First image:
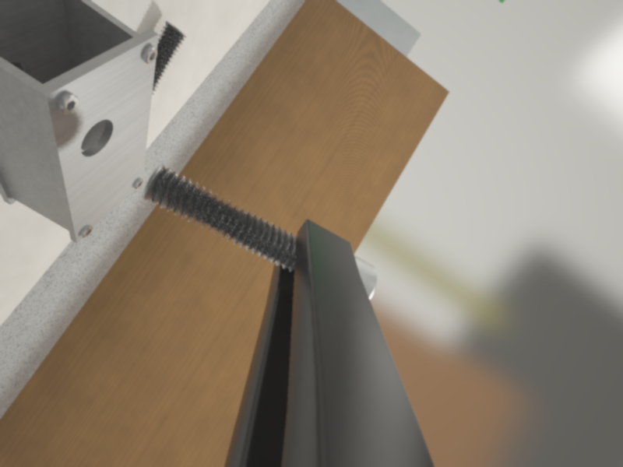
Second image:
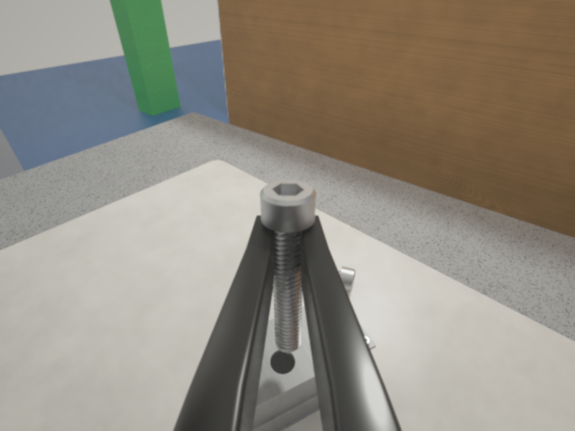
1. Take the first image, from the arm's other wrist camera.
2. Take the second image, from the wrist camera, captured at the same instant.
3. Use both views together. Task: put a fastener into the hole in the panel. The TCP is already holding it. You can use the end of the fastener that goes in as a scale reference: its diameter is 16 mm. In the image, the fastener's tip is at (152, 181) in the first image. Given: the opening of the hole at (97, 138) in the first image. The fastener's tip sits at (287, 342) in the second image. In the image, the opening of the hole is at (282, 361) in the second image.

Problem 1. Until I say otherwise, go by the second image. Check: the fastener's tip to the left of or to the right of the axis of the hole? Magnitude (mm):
right, 2.7 mm
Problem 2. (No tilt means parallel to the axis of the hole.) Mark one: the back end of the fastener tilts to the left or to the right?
left
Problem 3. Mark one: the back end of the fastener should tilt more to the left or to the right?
right
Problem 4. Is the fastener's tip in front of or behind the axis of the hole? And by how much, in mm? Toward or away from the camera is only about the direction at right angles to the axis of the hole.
in front, 0.5 mm
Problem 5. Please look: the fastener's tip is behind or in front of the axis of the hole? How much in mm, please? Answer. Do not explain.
in front, 0.5 mm
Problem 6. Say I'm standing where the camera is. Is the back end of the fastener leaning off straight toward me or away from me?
Away
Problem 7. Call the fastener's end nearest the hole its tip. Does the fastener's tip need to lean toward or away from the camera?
It needs to lean away from the camera.
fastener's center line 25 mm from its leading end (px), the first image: (211, 211)
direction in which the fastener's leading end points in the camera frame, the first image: [-0.85, -0.46, -0.27]
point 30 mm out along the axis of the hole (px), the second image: (283, 335)
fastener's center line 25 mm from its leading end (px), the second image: (287, 312)
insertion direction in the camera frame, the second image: [-0.03, 0.79, 0.61]
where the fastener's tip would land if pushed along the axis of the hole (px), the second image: (286, 362)
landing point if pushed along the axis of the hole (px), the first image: (94, 144)
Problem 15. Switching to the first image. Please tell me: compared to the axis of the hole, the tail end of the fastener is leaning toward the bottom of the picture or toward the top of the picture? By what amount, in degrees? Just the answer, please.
up, 5 deg
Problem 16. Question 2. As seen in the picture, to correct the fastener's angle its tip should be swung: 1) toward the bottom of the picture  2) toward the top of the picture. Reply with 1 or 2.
2
